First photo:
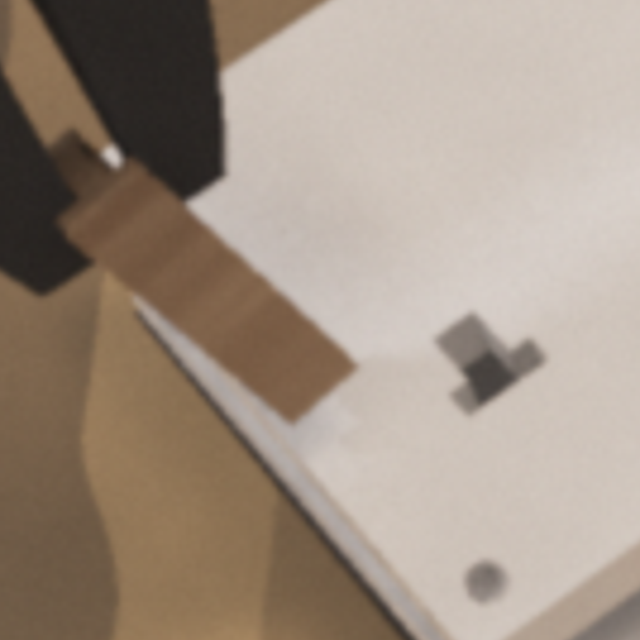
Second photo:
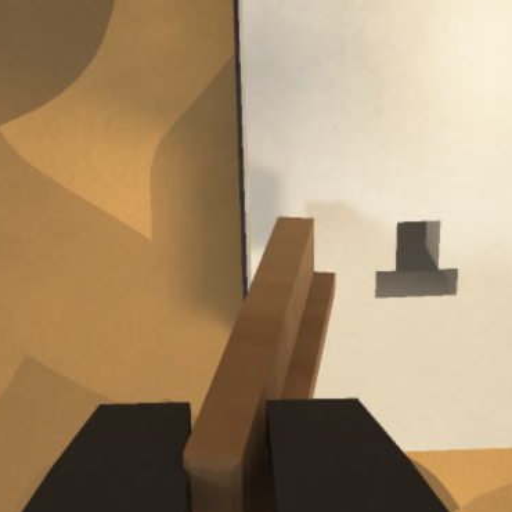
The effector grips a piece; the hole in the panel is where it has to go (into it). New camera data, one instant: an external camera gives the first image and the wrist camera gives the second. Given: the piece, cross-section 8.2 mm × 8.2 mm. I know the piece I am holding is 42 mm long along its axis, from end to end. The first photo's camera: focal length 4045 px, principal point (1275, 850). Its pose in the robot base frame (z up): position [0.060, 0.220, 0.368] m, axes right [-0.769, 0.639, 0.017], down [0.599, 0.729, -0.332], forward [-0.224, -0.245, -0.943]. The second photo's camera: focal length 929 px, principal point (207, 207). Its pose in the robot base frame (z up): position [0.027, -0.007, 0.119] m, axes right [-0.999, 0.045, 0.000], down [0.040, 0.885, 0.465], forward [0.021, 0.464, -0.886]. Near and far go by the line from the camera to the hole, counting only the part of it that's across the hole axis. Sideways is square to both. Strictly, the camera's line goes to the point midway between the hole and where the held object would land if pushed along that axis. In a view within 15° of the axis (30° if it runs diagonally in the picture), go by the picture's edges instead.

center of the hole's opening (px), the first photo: (480, 356)
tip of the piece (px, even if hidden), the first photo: (304, 369)
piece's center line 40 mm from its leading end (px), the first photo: (86, 178)
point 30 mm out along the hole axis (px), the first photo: (396, 171)
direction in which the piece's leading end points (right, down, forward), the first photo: [0.22, 0.28, 0.94]
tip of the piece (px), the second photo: (296, 251)
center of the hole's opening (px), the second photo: (417, 259)
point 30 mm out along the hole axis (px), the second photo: (491, 405)
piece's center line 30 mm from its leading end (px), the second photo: (245, 412)
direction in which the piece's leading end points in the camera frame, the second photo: [0.22, -0.36, 0.91]
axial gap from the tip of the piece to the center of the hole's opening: 7.3 mm
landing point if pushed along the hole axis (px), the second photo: (291, 225)
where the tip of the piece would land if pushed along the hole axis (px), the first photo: (326, 411)
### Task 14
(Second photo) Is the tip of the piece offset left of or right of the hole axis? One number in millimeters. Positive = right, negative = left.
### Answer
-11.9
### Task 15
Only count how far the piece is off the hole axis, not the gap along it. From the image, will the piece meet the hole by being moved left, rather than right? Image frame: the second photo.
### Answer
No
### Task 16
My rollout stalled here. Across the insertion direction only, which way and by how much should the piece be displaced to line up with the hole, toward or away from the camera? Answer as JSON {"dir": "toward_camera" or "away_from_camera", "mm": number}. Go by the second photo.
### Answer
{"dir": "away_from_camera", "mm": 9.1}
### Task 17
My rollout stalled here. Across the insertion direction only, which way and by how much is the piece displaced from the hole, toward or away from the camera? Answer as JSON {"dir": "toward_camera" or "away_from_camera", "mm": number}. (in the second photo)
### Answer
{"dir": "toward_camera", "mm": 9.1}
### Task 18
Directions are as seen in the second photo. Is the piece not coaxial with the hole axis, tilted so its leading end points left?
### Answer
no
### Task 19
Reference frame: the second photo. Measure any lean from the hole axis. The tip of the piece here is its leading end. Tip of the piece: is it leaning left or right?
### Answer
Right.
